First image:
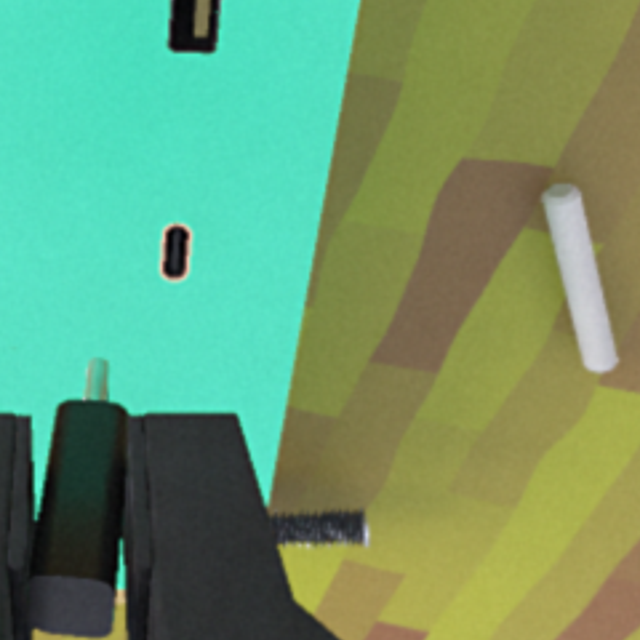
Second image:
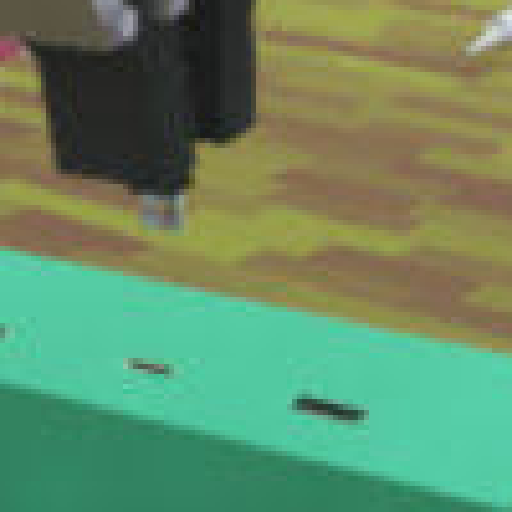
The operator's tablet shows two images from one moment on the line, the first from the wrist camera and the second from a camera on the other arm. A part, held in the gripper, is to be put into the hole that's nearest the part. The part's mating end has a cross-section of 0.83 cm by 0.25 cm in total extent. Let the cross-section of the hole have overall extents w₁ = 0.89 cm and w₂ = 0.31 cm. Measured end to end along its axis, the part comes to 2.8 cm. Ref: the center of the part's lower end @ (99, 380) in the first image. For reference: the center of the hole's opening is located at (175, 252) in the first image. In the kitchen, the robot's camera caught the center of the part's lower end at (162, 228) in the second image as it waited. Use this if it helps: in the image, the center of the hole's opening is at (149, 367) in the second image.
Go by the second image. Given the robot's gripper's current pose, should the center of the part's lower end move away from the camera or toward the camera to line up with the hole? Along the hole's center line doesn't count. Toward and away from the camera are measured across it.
Toward
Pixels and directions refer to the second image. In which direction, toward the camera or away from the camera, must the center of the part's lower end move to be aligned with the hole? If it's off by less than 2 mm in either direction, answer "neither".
Toward
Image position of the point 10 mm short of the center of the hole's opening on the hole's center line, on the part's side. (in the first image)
(174, 302)
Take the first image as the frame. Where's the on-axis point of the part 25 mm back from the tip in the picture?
(74, 580)
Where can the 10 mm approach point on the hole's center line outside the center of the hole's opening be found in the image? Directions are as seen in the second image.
(147, 313)
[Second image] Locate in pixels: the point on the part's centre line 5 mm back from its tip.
(160, 200)
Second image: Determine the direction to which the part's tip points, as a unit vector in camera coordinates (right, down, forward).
[0.06, 0.89, 0.46]
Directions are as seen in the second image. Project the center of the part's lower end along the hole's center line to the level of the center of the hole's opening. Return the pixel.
(165, 348)
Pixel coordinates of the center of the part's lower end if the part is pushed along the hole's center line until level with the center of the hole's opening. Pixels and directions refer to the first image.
(111, 260)
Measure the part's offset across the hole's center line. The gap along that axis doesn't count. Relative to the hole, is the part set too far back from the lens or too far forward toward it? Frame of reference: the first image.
Too far back from the lens, 2.0 mm.
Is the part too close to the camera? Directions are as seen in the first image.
No.
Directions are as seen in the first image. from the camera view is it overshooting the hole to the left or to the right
to the left
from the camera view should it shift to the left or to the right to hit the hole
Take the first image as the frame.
to the right
